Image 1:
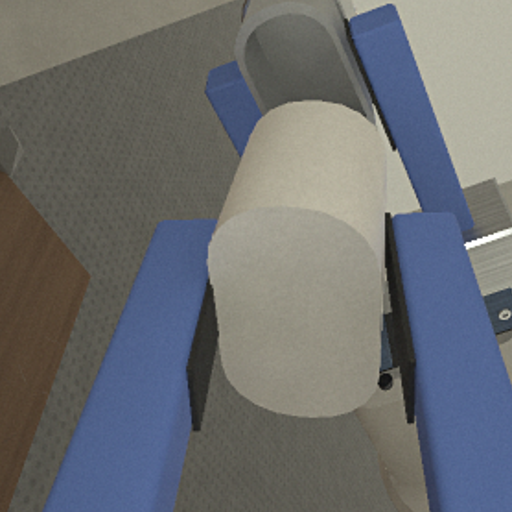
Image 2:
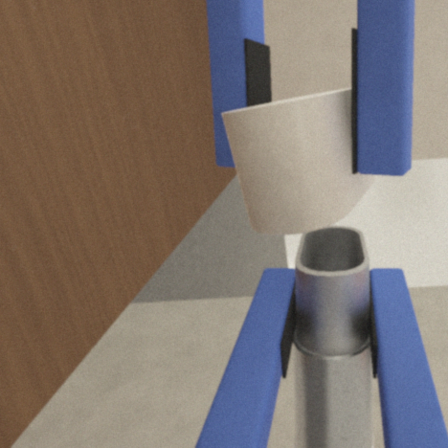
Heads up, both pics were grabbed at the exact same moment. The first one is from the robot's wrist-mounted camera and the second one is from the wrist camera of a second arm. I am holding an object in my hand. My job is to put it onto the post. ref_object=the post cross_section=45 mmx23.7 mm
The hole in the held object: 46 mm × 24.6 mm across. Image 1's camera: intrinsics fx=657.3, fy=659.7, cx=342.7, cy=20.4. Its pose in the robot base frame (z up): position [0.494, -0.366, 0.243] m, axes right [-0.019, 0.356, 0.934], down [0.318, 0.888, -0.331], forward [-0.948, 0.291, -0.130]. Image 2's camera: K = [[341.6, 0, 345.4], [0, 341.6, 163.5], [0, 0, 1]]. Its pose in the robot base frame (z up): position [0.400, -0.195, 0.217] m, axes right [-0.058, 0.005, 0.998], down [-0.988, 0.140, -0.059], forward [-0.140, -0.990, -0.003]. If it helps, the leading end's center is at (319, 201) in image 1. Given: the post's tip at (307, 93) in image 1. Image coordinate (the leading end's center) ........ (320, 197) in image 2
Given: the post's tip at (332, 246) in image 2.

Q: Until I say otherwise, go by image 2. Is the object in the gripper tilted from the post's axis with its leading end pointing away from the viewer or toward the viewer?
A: away
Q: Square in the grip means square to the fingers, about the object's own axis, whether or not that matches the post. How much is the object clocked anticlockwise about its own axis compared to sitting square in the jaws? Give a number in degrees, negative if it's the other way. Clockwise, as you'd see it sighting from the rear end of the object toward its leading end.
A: 1
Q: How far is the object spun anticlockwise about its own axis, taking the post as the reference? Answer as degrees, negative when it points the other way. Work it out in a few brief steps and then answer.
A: Across its leading end, its midline runs from (280, 199) to (364, 195)
Matched to the post, that would run from (274, 206) to (366, 189)
So it's rolled about 22° clockwise
Answer: -22
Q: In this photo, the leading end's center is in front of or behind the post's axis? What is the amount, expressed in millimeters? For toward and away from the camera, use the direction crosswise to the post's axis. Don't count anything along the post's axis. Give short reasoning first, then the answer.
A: Image 2: leading end at (320, 197), post at (332, 246)
Image 1: leading end at (319, 201), post at (307, 93)
Let g be the gap along the axis, d the offset away from image 2's camera, and s the offset to the right in image 2
s ≈ -3.7 mm
In image 2 it looks 14.1 mm out along the axis: 0.93 g + 0.37 d + 0.01 s = 14.1
In image 1 it looks 21.9 mm out along the axis: 0.4 g - 0.81 d - 0.42 s = 21.9
Solving: g = 21.1 mm, d = -14.7 mm
Answer: in front, 14.7 mm
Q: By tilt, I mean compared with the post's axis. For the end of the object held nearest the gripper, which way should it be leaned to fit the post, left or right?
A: right
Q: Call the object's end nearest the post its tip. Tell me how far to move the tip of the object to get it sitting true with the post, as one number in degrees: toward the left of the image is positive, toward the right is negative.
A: 10°
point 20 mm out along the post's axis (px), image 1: (305, 133)
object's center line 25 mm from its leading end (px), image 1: (300, 299)
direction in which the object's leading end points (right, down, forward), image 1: [0.10, -0.43, 0.90]
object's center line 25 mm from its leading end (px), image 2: (303, 114)
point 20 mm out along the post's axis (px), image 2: (331, 190)
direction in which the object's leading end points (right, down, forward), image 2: [0.17, 0.96, 0.23]
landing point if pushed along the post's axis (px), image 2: (321, 264)
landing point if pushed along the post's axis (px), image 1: (319, 151)
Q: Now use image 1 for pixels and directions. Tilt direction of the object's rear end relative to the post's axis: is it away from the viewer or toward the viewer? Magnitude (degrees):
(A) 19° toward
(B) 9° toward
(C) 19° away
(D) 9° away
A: D
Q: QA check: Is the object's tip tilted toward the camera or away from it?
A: The tip is tilted 9° toward the camera.
